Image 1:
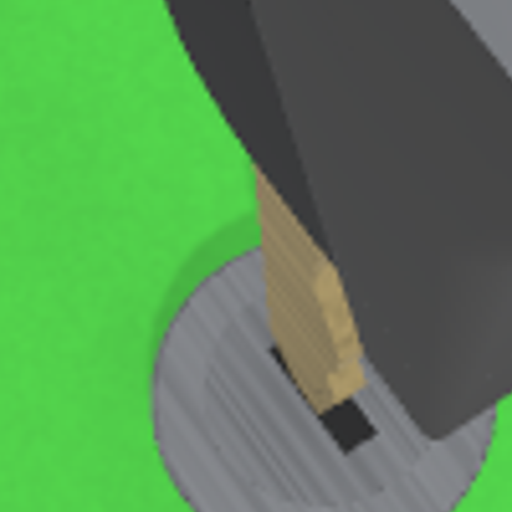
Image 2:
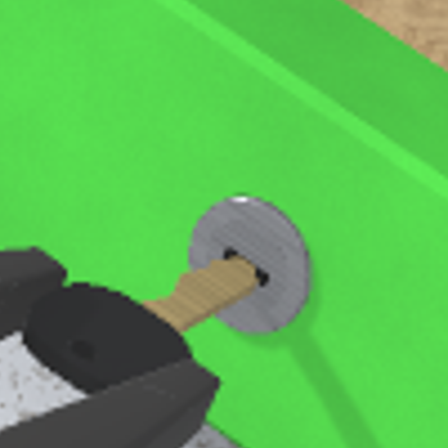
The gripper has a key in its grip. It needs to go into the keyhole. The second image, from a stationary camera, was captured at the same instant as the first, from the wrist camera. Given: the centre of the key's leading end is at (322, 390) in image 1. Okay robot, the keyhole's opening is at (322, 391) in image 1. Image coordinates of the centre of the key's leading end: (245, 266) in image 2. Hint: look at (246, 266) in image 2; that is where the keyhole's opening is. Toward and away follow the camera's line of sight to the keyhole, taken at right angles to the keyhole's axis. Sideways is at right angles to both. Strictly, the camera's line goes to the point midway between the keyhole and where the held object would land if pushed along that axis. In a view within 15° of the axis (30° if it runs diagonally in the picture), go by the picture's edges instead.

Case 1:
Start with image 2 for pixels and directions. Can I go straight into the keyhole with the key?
Not yet. Tilt the key's back end 3° toward the top of the picture, pivoting on its tip. Then push it straight in.
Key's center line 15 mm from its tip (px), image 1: (316, 277)
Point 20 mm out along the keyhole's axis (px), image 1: (311, 253)
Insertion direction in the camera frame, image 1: [0.03, 0.31, 0.95]
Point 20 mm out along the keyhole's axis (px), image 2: (166, 303)
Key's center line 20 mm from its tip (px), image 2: (167, 310)
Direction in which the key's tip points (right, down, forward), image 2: [0.50, -0.22, 0.84]
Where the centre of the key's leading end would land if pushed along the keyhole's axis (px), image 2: (246, 266)
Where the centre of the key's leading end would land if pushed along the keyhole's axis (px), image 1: (322, 392)
